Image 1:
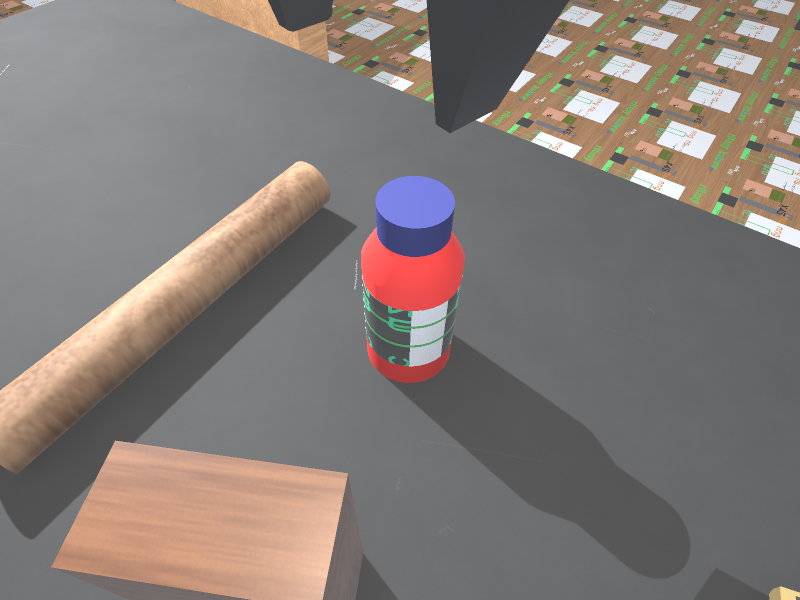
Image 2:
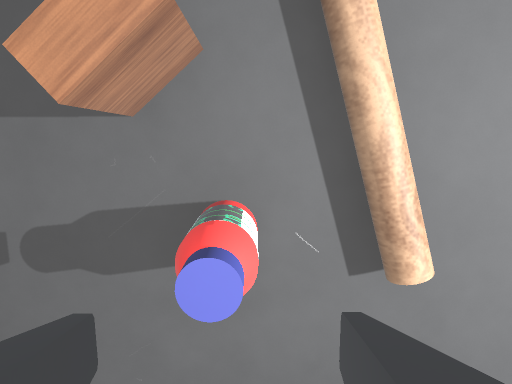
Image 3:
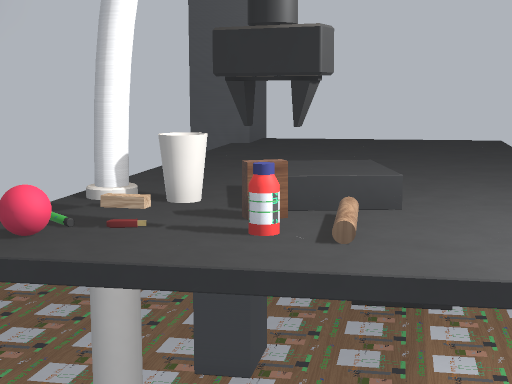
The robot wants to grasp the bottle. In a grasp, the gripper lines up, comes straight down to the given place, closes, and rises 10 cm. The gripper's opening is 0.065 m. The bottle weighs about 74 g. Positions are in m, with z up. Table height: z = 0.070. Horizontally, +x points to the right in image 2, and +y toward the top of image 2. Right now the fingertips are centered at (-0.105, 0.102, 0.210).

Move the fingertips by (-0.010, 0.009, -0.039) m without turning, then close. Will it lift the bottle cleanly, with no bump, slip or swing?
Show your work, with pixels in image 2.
Open fingertips: (116, 256) and (290, 256)
Their height above the table: 0.101 m
Way in: clear.
Between the pads: nothing. They close 0.009 m short of it.
Answer: No.

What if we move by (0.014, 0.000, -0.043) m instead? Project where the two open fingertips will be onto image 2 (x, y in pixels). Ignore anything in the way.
(183, 275) and (349, 274)

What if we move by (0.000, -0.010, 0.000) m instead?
(99, 375) and (339, 374)
